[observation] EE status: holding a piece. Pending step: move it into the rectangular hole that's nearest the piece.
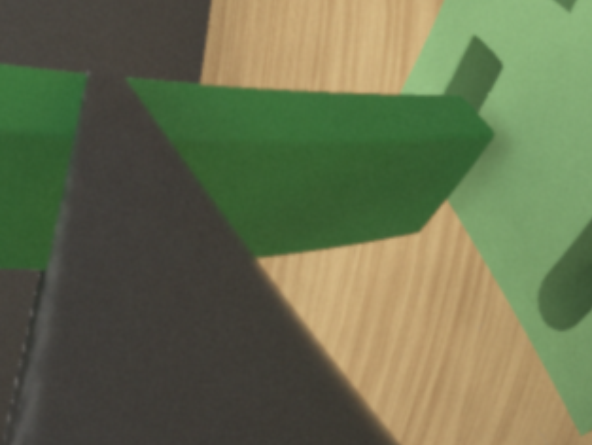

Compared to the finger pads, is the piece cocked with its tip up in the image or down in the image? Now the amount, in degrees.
4° down

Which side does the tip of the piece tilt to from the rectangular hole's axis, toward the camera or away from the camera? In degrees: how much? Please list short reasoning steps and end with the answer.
If it were straight, the piece would be seen about 49° from end-on
It's seen about 38° from end-on
Its tail end leans 49 - 38 = 11° toward the camera, so its tip points away from the camera
=> 11° away

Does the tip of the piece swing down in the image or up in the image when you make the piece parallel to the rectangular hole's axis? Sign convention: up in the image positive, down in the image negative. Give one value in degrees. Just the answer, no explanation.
-3

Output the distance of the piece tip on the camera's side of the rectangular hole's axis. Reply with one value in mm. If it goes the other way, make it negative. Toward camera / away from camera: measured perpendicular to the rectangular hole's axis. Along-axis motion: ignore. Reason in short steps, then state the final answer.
Tip at (438, 166), rectangular hole at (459, 102)
Gap along the axis ≈ 18.6 mm
Pushed straight in, it lands at (482, 166)
Its miss has a component of 28.7 px toward the camera
Scale that way ≈ 2.09 px/mm
Offset = 28.7 / 2.09 = 13.7 mm
=> 13.7

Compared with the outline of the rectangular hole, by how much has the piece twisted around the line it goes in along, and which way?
Clockwise, 2°.

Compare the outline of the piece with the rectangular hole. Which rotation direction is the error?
Clockwise
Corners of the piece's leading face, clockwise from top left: (458, 92), (496, 133), (416, 236), (387, 193)
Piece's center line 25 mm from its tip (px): (381, 172)
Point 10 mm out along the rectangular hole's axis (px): (437, 100)
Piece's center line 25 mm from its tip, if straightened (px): (370, 165)
